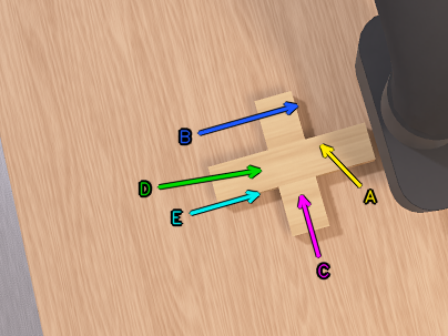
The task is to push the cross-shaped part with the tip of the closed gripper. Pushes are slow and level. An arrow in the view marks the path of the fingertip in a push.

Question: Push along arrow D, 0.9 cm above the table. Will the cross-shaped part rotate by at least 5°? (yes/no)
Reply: no
